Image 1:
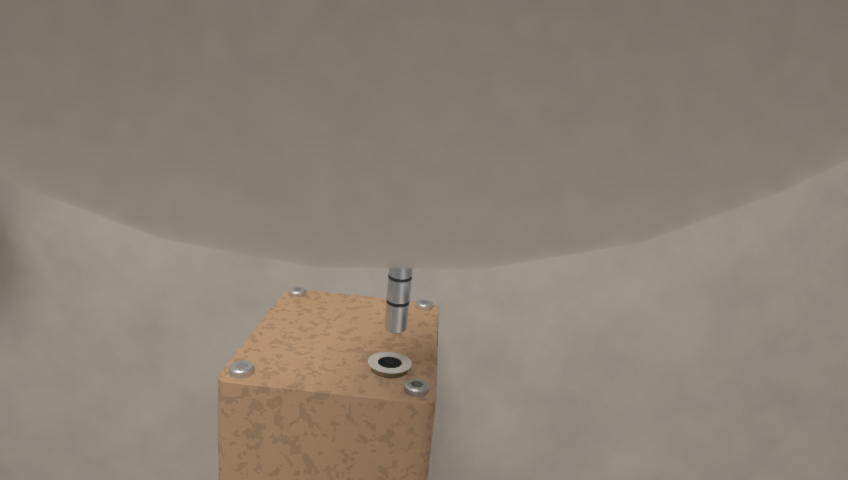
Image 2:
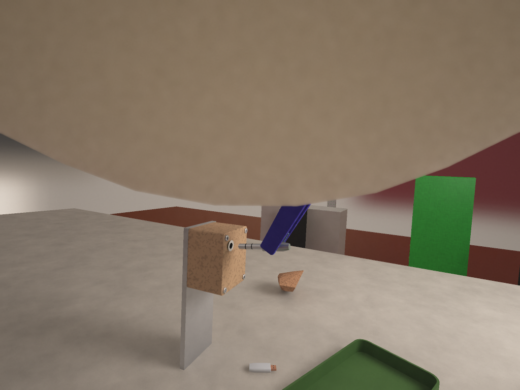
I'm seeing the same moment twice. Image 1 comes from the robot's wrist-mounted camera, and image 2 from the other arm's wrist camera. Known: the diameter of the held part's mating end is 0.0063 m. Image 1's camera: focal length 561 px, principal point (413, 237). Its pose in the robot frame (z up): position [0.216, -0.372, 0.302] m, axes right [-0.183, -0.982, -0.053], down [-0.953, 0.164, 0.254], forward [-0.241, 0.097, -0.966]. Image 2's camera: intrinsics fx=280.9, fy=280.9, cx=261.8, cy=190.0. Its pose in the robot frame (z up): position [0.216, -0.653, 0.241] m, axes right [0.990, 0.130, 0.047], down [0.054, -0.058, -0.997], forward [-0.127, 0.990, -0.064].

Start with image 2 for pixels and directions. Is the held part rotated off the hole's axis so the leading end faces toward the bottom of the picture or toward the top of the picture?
Down

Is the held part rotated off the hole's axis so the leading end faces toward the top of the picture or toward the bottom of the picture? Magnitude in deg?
Down, 7.6°

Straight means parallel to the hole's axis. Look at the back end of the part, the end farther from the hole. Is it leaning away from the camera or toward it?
Toward it

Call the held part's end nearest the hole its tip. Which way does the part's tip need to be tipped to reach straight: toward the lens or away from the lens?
Toward the lens, by 2.9°.

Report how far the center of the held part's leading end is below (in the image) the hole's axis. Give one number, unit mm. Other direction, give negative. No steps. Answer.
-1

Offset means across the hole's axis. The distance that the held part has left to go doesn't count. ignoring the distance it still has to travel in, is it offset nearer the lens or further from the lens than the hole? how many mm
nearer the lens, 1 mm

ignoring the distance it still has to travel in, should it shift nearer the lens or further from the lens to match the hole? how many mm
further from the lens, 1 mm
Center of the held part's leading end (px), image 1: (395, 329)
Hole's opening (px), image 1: (389, 362)
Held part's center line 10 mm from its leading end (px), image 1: (398, 298)
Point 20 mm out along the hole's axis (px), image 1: (395, 297)
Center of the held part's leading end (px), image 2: (239, 246)
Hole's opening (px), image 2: (231, 245)
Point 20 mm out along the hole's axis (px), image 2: (246, 248)
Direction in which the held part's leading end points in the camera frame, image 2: [-0.91, 0.07, 0.40]
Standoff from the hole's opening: 11 mm
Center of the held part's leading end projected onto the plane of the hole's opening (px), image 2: (230, 244)
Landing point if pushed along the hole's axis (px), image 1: (392, 364)
